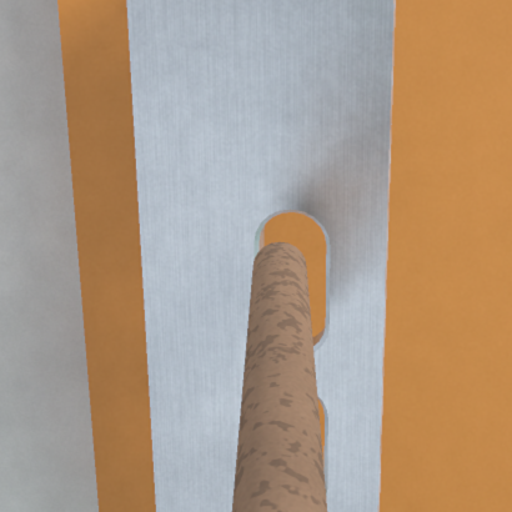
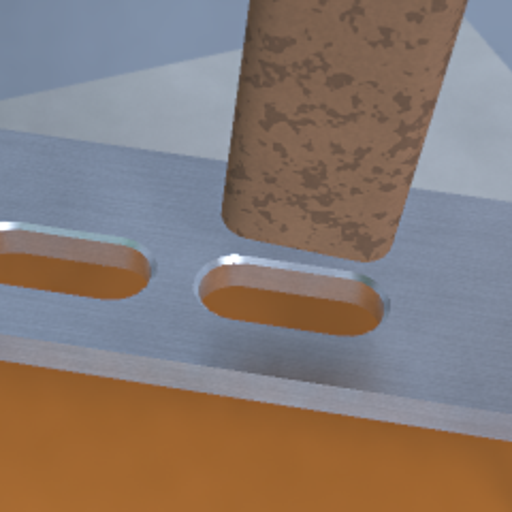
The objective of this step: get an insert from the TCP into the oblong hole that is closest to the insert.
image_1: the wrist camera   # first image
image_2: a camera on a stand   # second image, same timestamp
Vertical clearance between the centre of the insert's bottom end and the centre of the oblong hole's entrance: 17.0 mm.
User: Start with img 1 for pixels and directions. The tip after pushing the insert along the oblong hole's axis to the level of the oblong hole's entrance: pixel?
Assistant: [292, 279]
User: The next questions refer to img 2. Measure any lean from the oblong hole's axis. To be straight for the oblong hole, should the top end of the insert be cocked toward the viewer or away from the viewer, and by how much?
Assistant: Away from the viewer, 10°
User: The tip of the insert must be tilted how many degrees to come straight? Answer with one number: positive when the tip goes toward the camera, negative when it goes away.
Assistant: +10°
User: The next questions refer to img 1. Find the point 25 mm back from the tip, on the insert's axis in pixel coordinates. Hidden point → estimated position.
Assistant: [279, 358]
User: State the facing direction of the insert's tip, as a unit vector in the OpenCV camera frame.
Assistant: [0.00, -0.26, 0.97]
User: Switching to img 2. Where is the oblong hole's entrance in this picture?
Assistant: [291, 294]
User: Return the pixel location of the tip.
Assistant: [307, 225]
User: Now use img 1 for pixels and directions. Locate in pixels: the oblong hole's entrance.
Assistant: [292, 285]
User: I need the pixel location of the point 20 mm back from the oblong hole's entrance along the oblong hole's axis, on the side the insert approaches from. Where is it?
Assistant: [277, 323]
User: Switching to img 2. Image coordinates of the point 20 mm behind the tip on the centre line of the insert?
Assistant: [324, 146]
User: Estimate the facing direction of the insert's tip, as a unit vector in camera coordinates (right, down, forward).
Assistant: [-0.07, 0.46, 0.89]
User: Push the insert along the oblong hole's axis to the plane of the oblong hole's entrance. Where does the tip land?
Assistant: [299, 296]
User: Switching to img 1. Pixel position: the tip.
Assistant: [279, 311]
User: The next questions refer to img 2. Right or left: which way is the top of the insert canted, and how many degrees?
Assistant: Right, 4 degrees
